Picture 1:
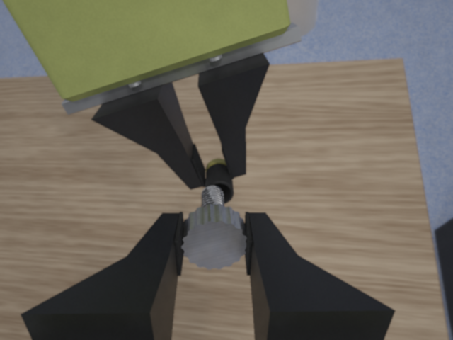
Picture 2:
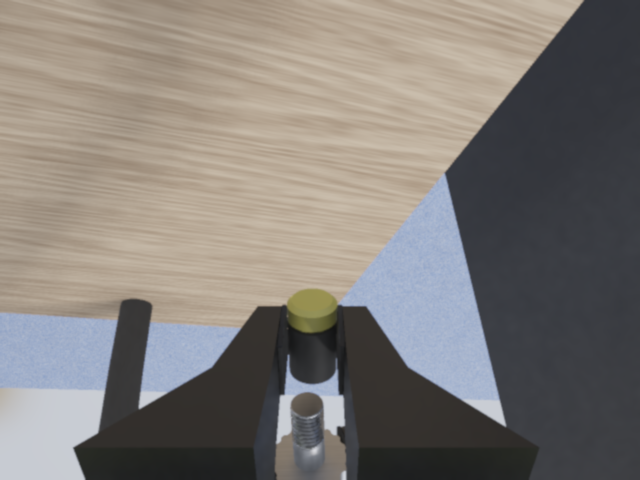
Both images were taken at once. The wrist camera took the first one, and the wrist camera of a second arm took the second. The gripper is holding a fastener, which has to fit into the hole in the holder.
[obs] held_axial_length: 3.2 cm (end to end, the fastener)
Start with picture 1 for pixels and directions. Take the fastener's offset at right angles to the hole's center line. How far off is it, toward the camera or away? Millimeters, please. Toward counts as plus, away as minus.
+5.1 mm
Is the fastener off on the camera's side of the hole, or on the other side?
the camera's side
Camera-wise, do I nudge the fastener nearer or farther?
farther
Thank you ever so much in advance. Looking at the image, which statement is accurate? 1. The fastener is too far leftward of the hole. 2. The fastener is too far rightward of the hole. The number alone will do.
1
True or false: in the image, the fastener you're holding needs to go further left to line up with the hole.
False
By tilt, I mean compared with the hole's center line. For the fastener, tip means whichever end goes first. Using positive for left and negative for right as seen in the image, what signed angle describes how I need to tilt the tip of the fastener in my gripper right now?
-2°
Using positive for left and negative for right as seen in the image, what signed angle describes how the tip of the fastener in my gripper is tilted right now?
2°
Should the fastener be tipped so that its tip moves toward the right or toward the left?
Its tip should move toward the right.
